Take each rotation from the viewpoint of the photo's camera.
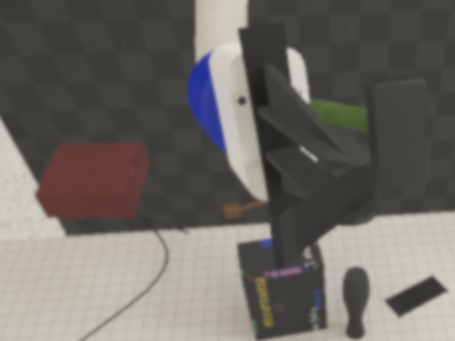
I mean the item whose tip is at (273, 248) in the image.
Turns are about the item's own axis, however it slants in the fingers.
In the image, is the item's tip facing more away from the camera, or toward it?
toward
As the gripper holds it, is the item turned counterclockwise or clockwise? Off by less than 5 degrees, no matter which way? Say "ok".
clockwise
